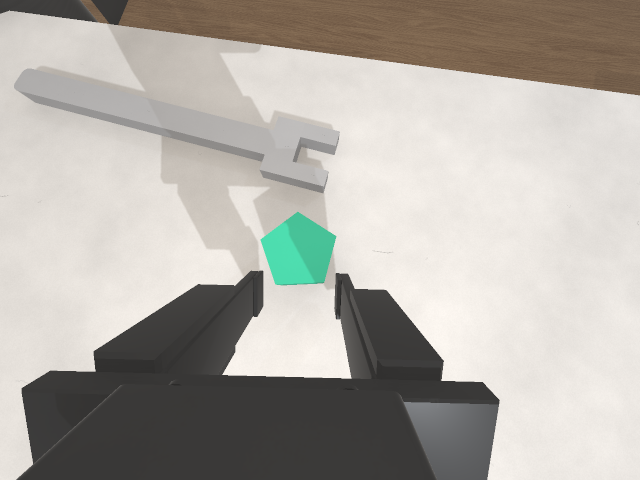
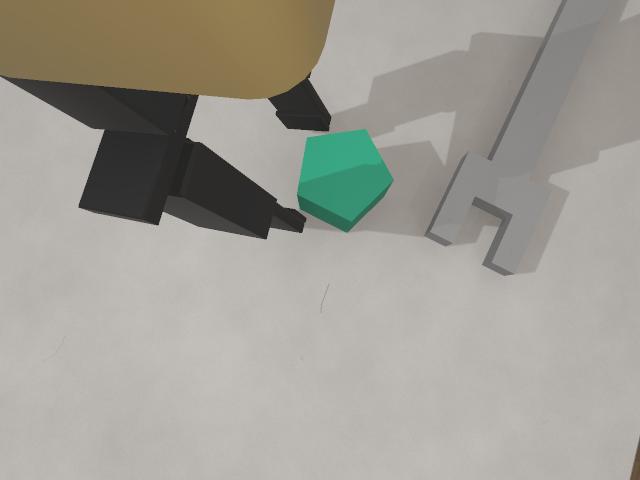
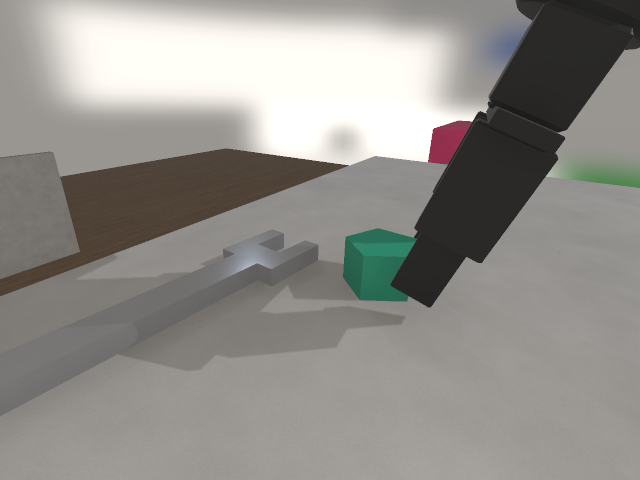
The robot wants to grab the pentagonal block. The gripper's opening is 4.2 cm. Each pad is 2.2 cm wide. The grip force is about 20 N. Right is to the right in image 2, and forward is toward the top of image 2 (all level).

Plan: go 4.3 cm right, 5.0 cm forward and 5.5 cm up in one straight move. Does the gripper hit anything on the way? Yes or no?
Yes
